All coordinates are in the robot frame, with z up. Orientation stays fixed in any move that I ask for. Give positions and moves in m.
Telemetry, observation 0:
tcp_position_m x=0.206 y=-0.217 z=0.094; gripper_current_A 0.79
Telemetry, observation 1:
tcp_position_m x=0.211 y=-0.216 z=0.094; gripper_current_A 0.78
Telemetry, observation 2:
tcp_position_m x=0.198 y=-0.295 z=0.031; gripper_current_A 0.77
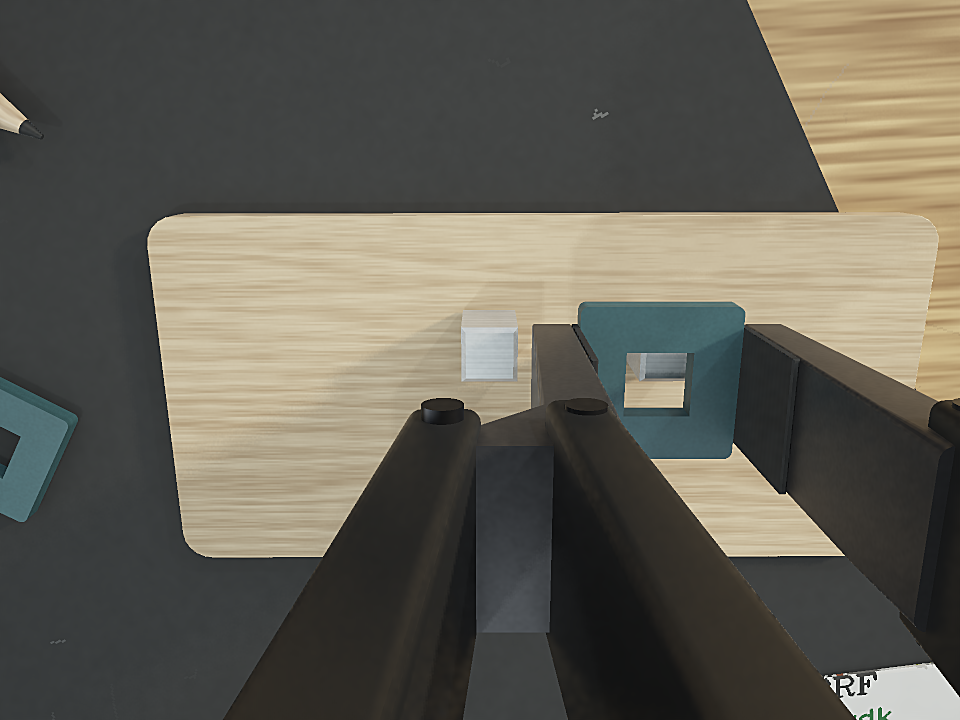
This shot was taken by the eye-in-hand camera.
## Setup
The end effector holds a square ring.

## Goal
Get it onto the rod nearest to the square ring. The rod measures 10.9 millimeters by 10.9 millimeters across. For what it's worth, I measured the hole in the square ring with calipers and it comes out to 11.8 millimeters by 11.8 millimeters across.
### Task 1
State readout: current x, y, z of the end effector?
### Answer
x=0.198 y=-0.295 z=0.031

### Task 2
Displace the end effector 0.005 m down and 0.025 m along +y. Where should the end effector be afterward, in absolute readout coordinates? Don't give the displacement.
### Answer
x=0.198 y=-0.270 z=0.026
